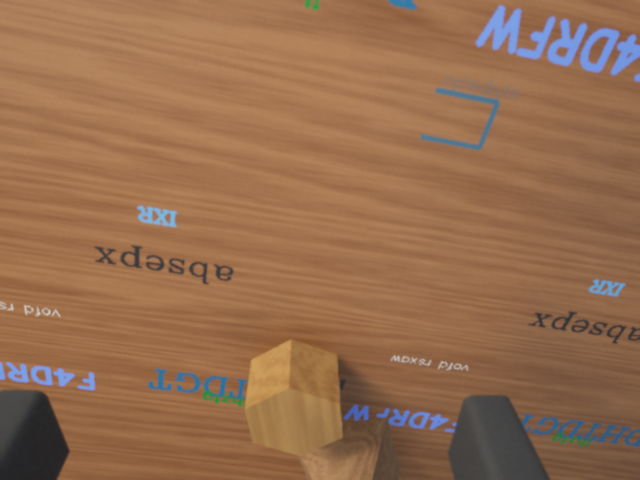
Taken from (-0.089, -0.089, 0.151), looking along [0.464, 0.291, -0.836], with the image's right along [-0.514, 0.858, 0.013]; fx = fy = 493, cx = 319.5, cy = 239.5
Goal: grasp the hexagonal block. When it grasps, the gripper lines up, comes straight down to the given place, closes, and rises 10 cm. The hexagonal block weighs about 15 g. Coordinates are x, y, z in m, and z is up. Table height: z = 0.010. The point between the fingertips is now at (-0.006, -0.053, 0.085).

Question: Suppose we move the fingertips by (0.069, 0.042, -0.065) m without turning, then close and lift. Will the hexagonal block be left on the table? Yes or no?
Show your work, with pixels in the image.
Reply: Open fingertips: (186, 412) and (388, 414)
Their height above the table: 0.010 m
Way in: clear.
The fingers overlap it by 0.014 m from their tips.
Width at the pads: 0.035 m
Once gripped, the pads press on it head-on.
Weight: about 15 g
Center of mass: (295, 397), 0.011 m horizontally from the middle of where it's gripped
The pads can hold that.
Answer: No
